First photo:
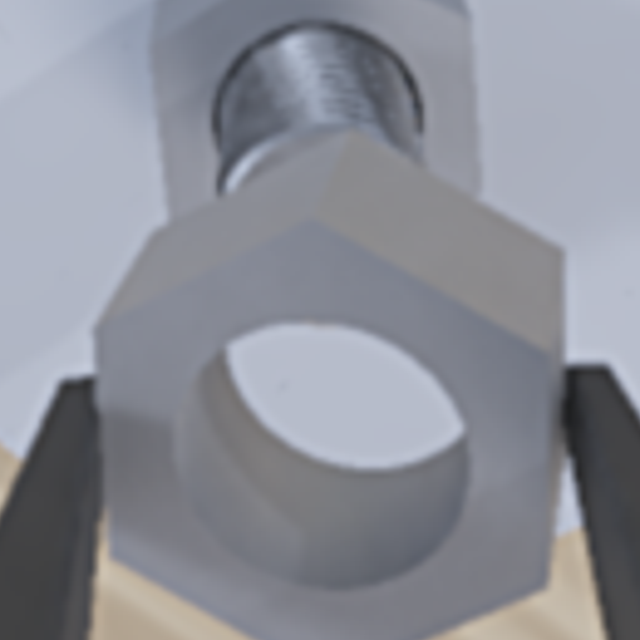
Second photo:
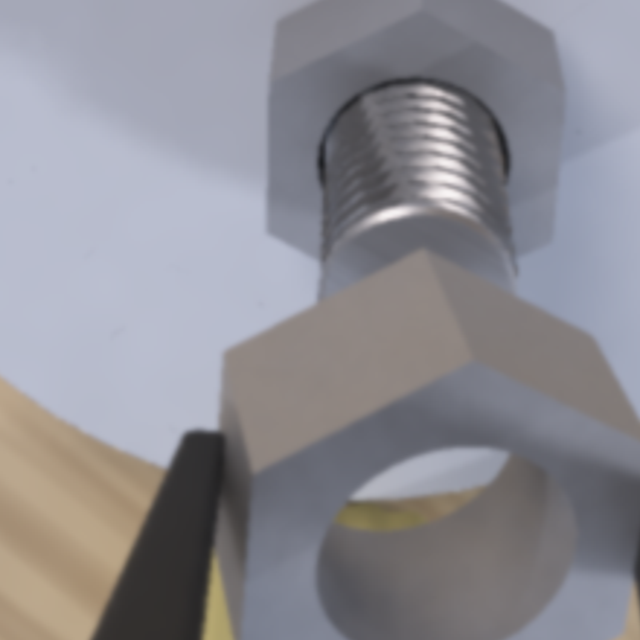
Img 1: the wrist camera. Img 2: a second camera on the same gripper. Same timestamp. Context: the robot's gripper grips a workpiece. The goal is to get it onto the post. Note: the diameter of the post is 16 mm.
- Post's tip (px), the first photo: x=326, y=230
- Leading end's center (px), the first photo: x=359, y=347
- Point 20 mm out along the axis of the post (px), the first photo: x=336, y=360
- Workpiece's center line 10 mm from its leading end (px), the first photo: x=331, y=427
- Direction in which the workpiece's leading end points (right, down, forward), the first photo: [0.17, -0.31, 0.94]
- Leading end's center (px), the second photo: x=401, y=431
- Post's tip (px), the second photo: x=418, y=295
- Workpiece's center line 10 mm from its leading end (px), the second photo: x=434, y=522
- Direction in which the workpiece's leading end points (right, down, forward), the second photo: [-0.23, -0.44, 0.87]
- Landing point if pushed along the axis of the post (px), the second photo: x=399, y=293
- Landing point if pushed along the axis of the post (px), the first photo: x=347, y=230
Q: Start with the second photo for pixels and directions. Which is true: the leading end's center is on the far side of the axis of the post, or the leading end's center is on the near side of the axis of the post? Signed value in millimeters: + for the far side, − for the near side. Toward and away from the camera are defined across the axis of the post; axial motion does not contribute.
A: -0.3
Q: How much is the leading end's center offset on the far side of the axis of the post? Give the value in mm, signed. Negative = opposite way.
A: -0.3
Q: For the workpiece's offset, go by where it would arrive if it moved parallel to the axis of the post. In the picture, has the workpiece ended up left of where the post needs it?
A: Yes
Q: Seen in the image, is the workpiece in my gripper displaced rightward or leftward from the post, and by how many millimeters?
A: Leftward, 1.5 mm
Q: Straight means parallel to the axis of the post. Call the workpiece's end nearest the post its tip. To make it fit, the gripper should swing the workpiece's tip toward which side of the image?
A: Right
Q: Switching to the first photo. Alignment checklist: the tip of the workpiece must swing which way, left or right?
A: left
